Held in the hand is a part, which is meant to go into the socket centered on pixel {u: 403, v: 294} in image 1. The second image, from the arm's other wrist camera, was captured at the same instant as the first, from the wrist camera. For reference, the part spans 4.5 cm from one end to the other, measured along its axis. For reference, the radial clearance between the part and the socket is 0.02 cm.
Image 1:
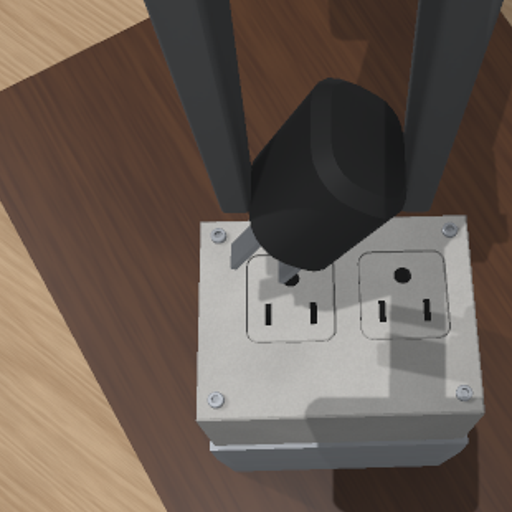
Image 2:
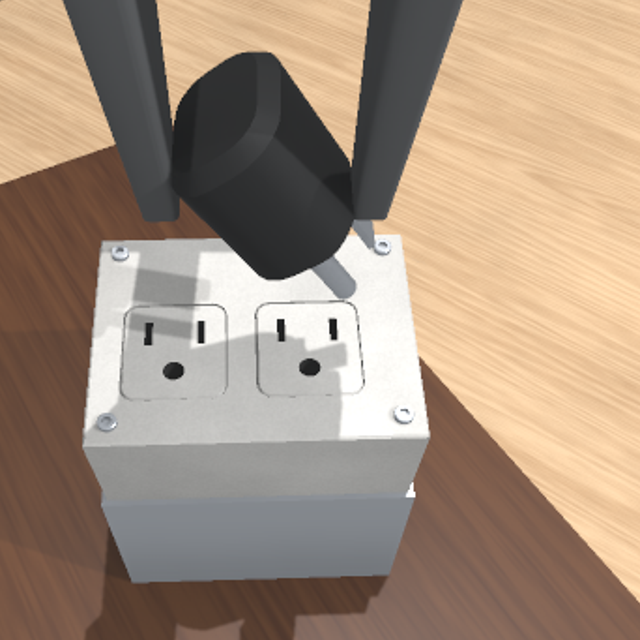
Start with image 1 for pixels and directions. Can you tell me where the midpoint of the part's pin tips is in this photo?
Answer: [257, 246]
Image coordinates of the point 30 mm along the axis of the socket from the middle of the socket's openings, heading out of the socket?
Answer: [418, 236]
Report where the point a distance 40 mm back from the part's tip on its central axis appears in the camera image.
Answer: [354, 153]
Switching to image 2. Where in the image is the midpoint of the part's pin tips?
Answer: [346, 268]
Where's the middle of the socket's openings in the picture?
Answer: [174, 350]
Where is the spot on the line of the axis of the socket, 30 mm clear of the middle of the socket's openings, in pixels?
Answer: [157, 262]
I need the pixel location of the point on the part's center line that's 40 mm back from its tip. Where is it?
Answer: [230, 131]
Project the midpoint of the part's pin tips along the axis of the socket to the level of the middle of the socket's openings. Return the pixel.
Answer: [335, 347]
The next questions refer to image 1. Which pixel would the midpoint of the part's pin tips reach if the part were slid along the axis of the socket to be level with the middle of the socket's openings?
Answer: [267, 297]
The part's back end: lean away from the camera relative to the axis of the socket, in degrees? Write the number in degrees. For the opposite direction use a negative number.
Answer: 1.3
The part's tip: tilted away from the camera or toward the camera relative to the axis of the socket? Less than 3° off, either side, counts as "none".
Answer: none
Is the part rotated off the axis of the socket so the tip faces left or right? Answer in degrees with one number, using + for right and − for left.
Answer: -34.0
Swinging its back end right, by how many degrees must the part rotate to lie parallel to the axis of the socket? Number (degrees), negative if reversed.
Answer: -34.0
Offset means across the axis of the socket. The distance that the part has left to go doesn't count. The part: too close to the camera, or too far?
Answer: Too close
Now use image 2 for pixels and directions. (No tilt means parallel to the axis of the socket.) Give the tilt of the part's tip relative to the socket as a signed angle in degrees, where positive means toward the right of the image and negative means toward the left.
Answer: +34.0°
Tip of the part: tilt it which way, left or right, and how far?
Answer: 34.0° to the left
